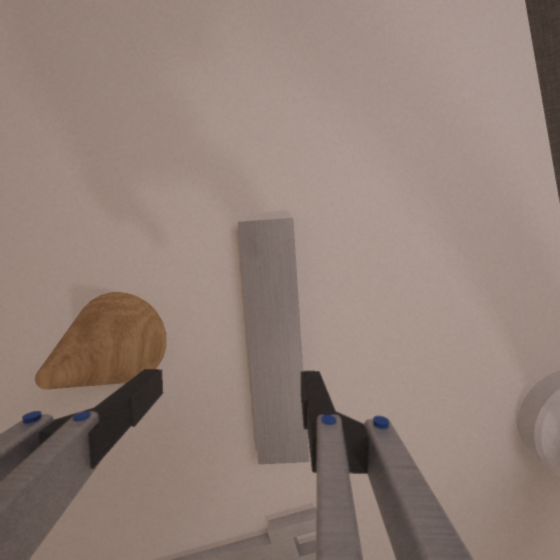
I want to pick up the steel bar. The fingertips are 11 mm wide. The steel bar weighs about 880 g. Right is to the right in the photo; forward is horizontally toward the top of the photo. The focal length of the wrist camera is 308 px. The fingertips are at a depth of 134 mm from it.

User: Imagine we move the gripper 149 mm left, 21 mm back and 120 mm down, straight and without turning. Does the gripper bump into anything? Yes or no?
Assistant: Yes

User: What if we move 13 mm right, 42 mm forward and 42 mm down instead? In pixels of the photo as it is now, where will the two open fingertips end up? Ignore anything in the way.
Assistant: (213, 276) and (321, 276)

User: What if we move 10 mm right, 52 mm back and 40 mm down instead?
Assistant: (211, 437) and (314, 438)
